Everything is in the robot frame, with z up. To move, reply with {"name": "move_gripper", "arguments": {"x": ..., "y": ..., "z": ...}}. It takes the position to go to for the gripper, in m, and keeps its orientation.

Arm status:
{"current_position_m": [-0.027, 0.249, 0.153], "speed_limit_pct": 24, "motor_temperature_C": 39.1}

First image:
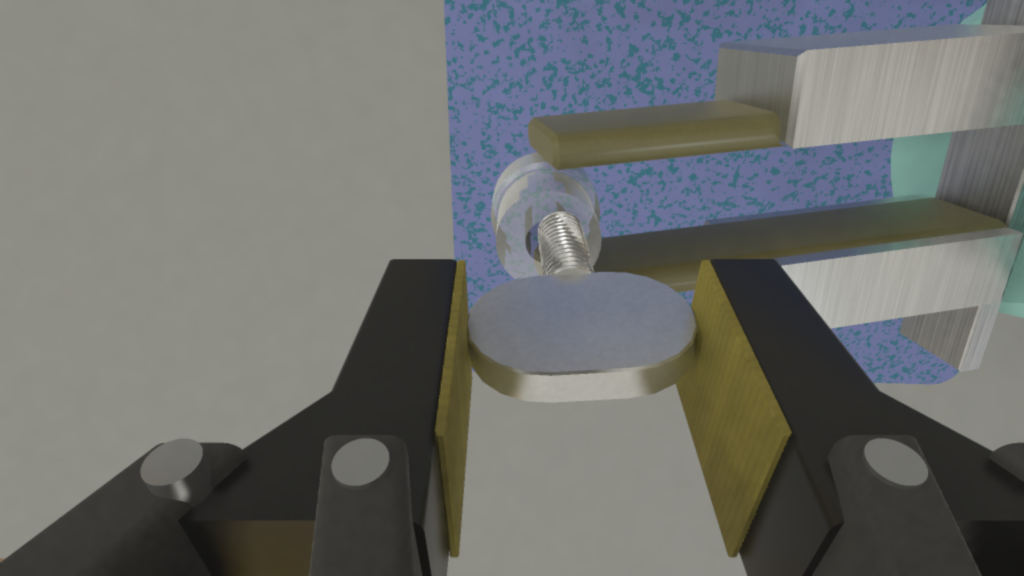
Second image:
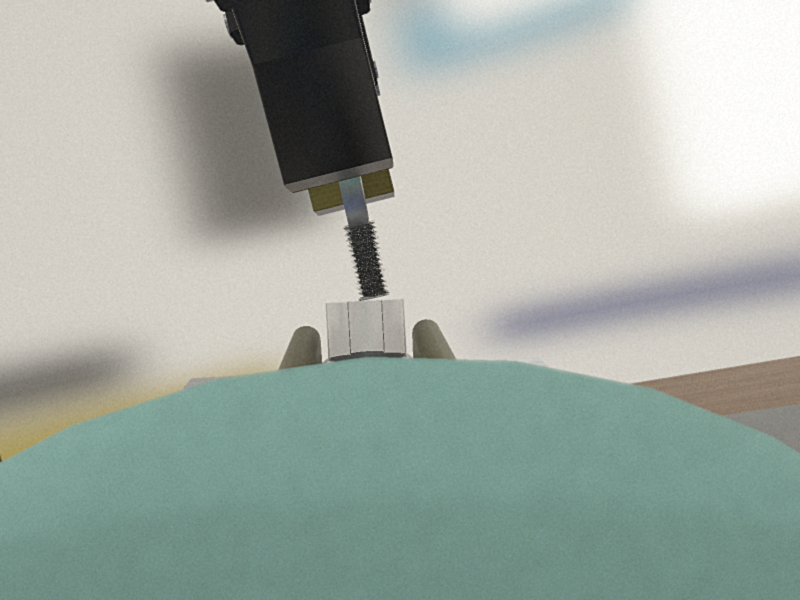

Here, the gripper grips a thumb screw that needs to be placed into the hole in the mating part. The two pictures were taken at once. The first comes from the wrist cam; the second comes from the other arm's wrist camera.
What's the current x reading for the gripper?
-0.027 m
